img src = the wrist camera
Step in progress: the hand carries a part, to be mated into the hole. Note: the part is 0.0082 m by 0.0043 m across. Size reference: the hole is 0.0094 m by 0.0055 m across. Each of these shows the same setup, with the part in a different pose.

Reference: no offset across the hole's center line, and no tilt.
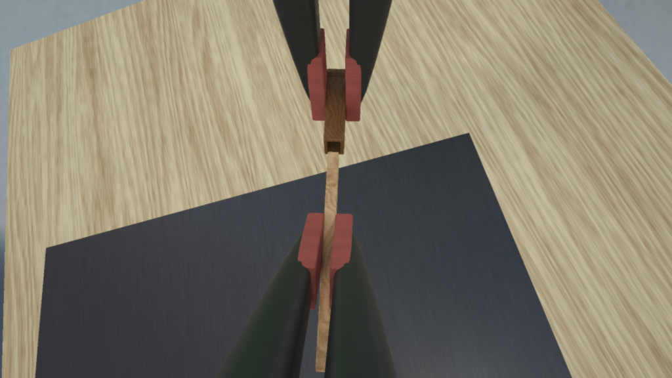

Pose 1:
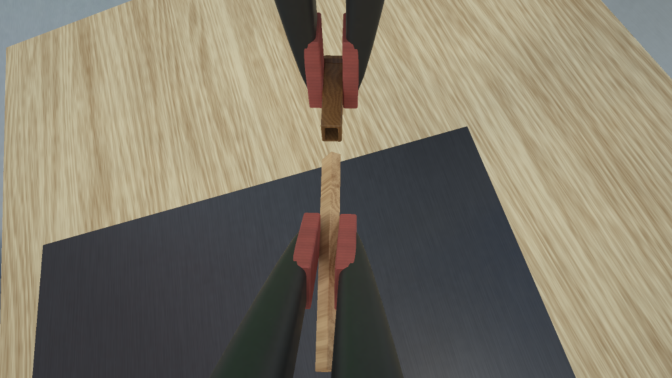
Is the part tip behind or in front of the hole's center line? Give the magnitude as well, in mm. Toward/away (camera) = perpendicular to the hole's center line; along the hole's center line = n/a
3.9 mm behind

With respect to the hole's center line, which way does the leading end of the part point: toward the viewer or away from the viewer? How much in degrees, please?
0 deg

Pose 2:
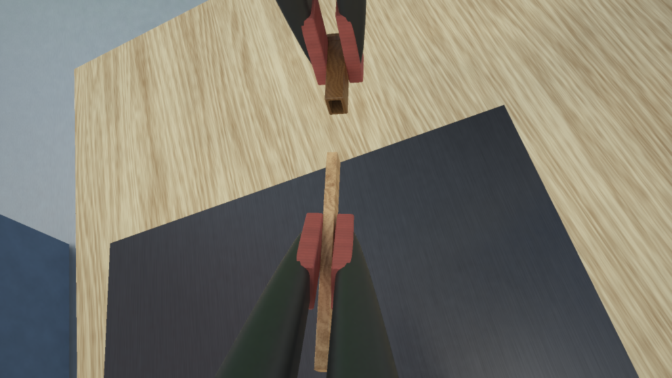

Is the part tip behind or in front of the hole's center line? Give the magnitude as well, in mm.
0.1 mm behind

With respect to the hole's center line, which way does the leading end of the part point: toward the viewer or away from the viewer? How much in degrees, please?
0 deg

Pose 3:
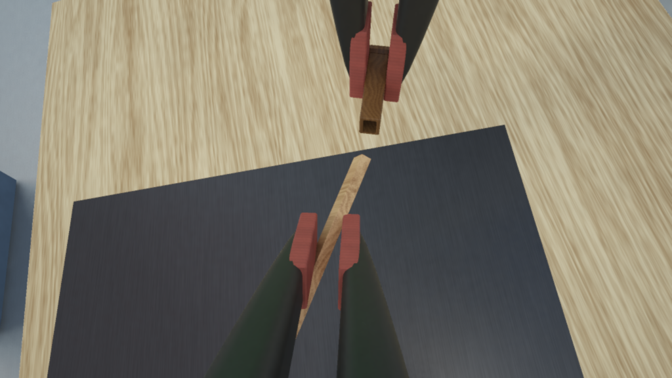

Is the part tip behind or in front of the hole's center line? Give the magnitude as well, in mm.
3.6 mm behind

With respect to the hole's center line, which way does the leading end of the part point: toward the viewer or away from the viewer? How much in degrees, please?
6 deg toward

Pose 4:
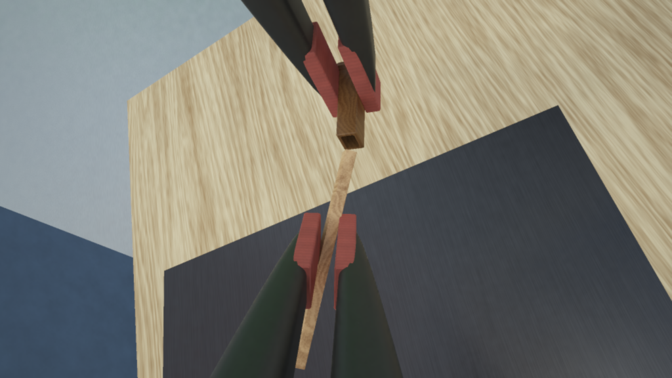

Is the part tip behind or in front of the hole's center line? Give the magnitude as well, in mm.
1.9 mm in front

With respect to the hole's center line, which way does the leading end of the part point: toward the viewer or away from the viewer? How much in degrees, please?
19 deg toward
